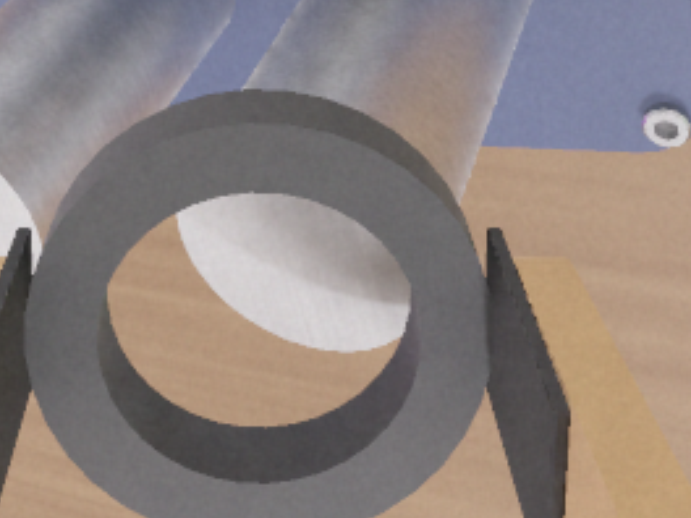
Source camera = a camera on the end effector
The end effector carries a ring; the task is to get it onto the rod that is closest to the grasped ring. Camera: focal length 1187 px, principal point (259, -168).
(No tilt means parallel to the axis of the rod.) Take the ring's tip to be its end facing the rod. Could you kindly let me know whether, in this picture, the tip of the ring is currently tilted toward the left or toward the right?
The tip is tilted toward the left.

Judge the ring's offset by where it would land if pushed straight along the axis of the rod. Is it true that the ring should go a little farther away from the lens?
Yes

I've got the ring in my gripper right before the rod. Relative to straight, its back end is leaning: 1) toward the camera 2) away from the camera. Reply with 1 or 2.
1

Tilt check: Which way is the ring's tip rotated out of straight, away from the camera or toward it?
The tip is rotated 23° away from the camera.

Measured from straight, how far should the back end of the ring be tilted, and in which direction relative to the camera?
23°, away from the camera

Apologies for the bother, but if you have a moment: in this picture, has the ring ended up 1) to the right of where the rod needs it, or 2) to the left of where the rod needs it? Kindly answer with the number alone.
2

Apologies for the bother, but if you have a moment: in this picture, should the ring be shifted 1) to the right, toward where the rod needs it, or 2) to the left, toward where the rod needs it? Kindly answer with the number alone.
1

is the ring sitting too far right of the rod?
no
